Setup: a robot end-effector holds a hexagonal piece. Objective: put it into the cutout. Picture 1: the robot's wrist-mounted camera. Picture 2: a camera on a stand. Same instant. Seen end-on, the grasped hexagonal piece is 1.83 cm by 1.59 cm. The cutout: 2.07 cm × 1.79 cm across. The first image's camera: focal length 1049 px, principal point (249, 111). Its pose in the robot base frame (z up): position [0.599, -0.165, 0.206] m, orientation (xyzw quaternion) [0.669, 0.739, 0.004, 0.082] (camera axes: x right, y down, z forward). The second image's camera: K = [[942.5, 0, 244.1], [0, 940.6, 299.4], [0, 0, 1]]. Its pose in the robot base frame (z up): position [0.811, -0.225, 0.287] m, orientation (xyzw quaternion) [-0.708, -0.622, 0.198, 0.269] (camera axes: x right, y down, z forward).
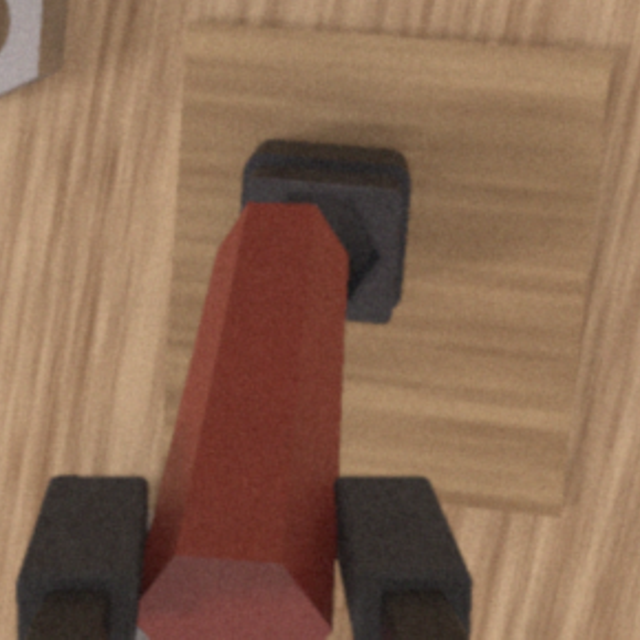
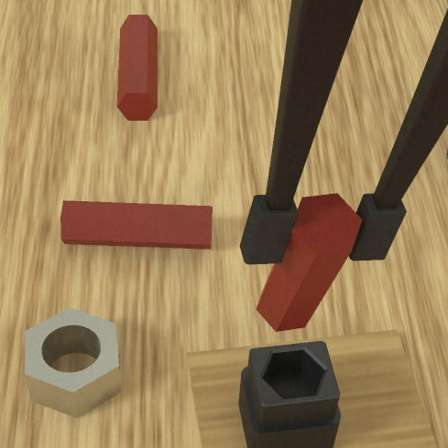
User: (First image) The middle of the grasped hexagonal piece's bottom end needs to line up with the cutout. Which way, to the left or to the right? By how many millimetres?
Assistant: right, 4 mm
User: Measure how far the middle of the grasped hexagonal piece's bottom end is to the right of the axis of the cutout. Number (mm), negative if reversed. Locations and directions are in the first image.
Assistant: -4
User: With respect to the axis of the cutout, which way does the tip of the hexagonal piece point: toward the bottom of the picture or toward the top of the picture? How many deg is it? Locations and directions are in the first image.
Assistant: up, 19°
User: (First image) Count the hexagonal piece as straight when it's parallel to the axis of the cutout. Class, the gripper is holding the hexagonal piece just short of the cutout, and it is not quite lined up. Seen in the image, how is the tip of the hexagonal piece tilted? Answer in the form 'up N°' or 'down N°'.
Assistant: up 19°
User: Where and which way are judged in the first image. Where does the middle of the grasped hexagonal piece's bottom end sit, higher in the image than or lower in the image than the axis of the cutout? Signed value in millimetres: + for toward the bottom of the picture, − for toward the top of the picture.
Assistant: -7
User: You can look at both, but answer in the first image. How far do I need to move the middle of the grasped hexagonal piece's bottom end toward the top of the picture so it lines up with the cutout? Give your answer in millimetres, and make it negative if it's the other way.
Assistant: -7
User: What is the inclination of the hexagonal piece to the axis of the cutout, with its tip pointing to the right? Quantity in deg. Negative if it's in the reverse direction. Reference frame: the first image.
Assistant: 0
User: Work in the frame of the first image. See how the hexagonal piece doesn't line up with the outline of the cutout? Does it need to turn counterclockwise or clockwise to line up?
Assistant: clockwise
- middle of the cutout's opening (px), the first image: (318, 251)
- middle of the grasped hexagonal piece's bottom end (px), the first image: (282, 252)
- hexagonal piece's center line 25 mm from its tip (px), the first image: (265, 369)
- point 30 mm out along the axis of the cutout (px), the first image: (307, 305)
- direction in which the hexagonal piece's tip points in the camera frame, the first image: [0.11, -0.43, 0.89]
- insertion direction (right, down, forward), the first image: [0.12, -0.12, 0.99]
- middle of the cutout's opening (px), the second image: (294, 372)
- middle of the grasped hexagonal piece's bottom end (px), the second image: (285, 305)
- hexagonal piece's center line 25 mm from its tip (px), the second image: (300, 275)
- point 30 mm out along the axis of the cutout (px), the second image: (303, 315)
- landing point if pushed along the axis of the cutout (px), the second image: (277, 357)
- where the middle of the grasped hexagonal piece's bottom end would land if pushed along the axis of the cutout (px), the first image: (296, 211)
